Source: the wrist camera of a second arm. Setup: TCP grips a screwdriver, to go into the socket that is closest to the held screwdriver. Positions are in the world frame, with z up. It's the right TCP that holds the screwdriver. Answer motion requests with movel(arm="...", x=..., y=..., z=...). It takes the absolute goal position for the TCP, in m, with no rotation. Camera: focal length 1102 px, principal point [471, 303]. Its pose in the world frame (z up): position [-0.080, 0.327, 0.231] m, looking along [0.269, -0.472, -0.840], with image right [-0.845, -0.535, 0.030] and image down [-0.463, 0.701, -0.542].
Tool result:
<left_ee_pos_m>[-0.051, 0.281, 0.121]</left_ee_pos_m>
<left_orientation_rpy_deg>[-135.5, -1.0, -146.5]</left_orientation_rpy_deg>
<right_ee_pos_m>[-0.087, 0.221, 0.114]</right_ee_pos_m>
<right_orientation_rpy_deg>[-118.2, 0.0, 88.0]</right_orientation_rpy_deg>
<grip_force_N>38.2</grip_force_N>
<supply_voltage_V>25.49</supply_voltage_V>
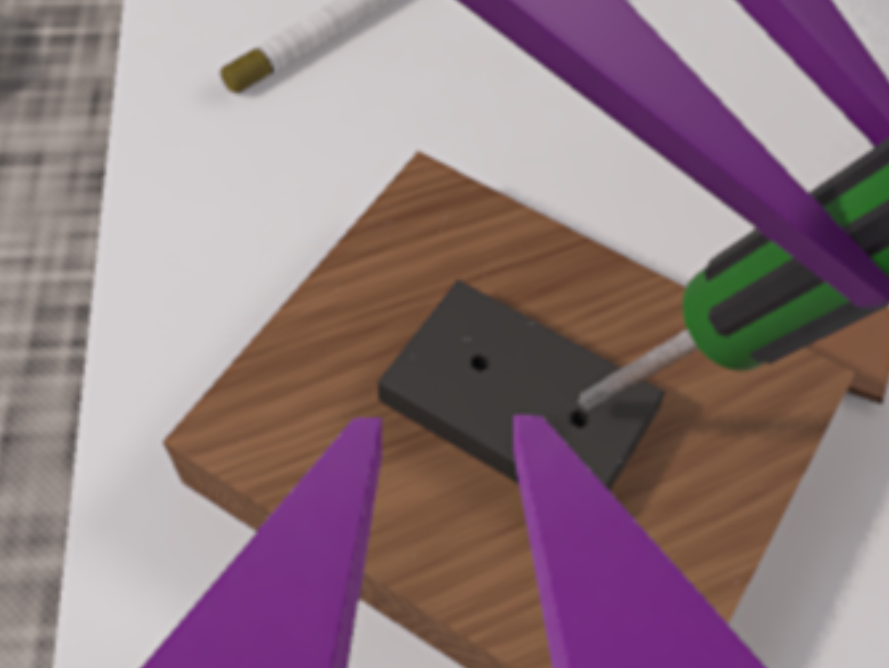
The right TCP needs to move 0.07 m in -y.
movel(arm="right", x=-0.087, y=0.151, z=0.114)
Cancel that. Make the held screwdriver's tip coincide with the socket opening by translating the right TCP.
movel(arm="right", x=-0.087, y=0.222, z=0.109)
